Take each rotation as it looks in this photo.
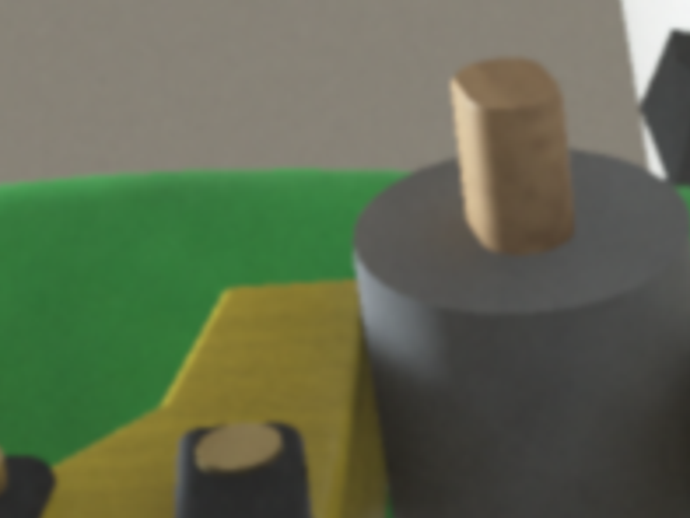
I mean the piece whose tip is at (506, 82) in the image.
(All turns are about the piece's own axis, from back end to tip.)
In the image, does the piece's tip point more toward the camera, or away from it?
toward
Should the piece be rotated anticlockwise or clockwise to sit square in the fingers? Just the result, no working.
clockwise
